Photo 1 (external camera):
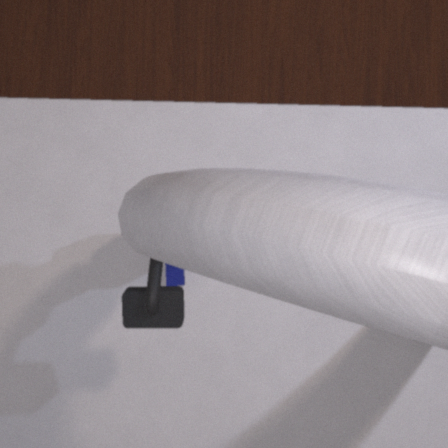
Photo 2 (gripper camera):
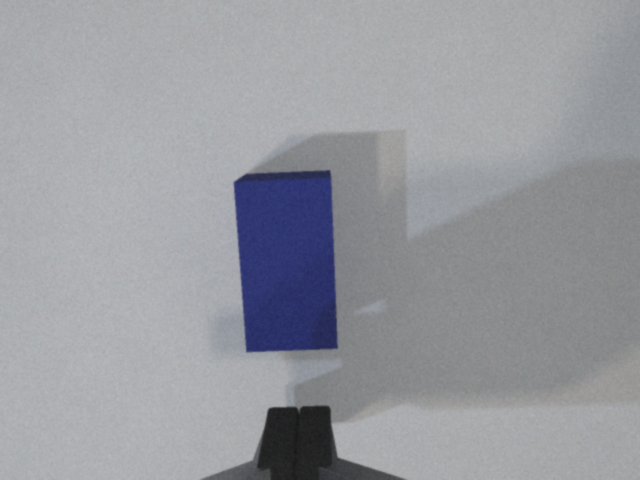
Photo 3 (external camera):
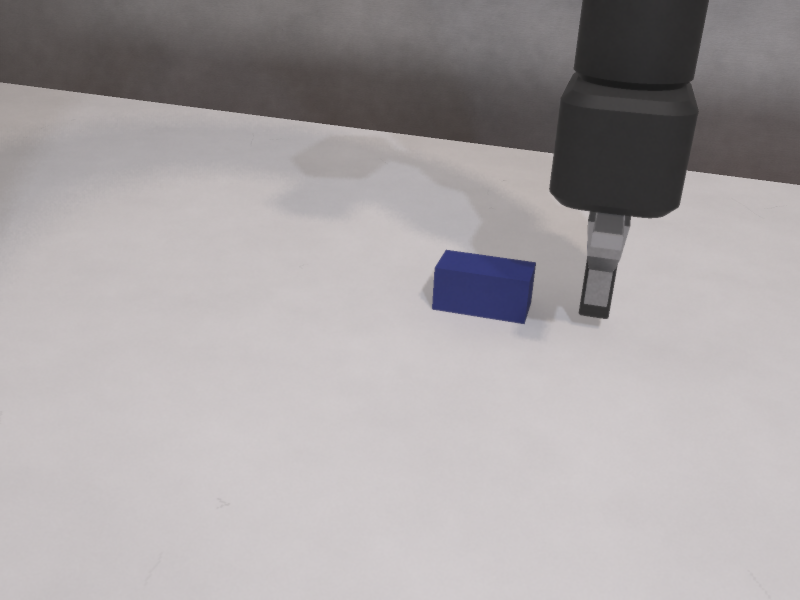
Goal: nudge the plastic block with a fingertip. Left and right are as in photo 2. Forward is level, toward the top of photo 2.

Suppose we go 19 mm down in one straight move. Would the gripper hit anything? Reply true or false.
true
